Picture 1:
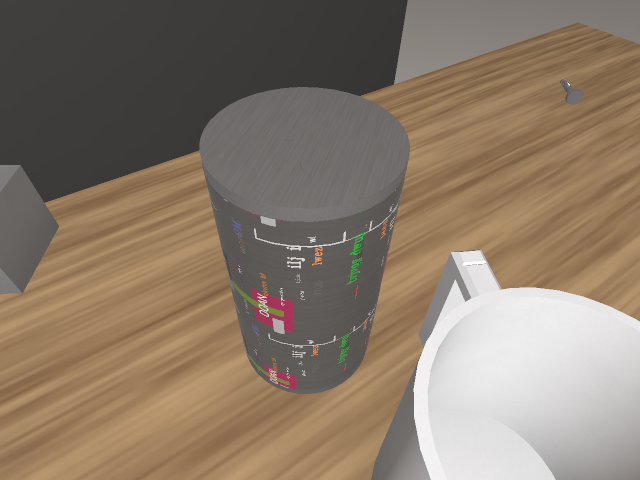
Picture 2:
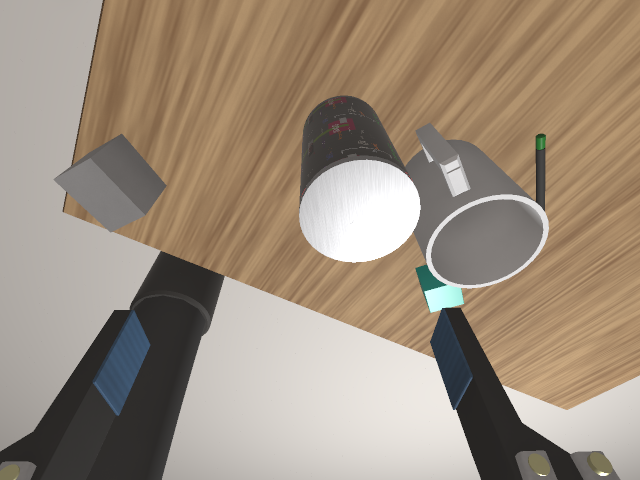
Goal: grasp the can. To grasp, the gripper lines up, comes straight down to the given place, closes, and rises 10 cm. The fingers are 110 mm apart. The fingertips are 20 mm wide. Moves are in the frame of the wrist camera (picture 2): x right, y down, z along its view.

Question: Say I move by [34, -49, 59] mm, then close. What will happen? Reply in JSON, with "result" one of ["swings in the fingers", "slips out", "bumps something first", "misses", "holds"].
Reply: {"result": "holds"}

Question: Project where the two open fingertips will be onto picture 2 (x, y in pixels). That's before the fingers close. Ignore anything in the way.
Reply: [261, 210] and [459, 211]

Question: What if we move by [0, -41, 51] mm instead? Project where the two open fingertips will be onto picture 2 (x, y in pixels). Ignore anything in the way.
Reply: [194, 225] and [402, 225]

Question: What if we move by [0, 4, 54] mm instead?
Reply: [196, 309] and [401, 307]

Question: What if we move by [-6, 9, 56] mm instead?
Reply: [186, 317] and [388, 316]
